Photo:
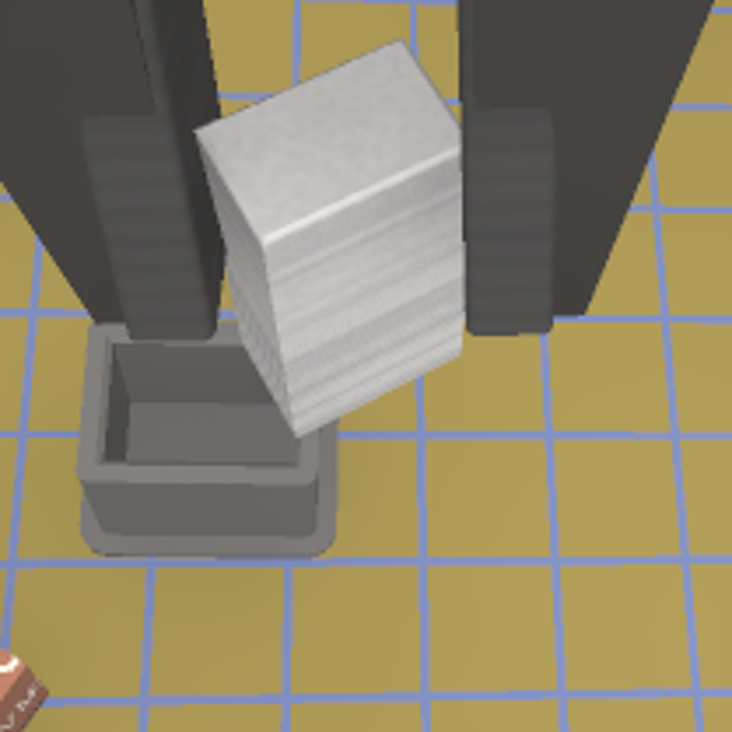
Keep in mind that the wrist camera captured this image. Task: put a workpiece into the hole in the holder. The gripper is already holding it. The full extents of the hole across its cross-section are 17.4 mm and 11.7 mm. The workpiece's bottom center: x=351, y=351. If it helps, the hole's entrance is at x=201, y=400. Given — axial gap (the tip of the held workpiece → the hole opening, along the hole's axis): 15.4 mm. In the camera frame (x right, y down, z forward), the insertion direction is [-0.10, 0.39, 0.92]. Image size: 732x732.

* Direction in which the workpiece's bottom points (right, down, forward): [-0.04, 0.43, 0.90]
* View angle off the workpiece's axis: 25 deg
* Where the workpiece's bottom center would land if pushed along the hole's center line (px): x=348, y=413
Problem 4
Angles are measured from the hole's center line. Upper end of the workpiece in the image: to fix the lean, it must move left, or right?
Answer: right
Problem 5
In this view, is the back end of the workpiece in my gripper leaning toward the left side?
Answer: Yes
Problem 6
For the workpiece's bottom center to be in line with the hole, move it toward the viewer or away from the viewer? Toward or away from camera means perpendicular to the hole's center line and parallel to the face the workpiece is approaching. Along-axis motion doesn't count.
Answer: Away
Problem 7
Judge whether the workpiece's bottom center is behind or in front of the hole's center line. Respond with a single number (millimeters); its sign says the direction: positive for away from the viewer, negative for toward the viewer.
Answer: -2.3
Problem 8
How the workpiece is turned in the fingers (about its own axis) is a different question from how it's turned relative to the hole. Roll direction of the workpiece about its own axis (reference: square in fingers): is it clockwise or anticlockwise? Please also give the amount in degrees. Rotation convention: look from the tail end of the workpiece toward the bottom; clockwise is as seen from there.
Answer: Anticlockwise, 29 deg
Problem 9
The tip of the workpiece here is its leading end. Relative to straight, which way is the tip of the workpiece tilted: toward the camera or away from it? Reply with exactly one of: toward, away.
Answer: toward
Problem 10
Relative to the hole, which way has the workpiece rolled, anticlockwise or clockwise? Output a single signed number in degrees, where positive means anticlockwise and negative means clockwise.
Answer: 29
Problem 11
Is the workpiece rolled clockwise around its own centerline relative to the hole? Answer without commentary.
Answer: No
